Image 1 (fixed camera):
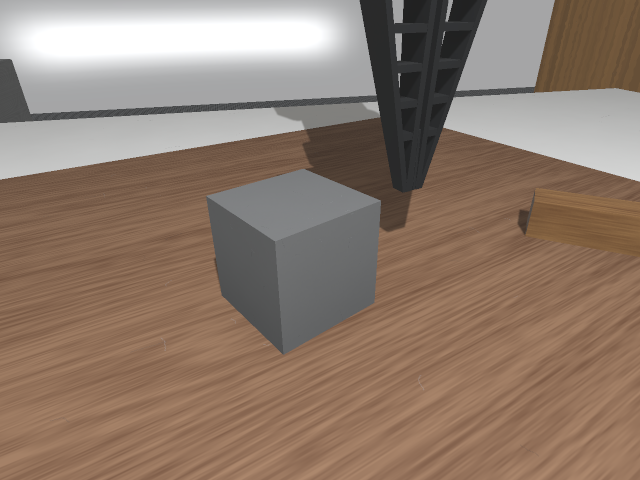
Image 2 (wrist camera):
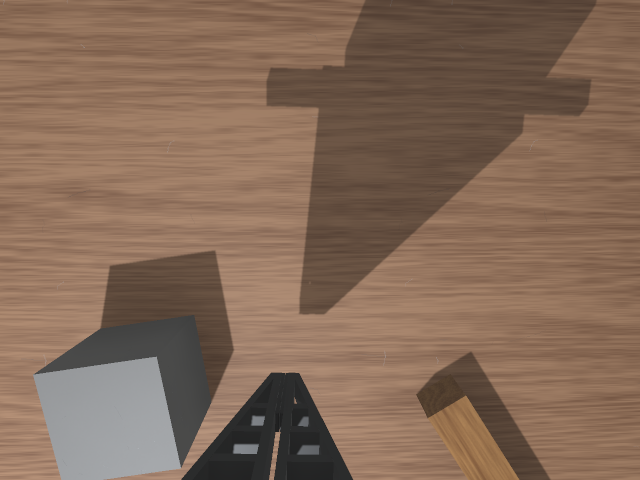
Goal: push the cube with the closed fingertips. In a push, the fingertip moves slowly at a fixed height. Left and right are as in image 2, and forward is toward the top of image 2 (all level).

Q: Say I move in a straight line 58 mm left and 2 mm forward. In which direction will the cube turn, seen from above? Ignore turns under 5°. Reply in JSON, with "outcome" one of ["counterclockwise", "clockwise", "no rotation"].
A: {"outcome": "counterclockwise"}

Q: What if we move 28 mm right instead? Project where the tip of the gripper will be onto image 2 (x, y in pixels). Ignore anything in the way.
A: (347, 380)

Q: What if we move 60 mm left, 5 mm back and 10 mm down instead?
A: (158, 380)
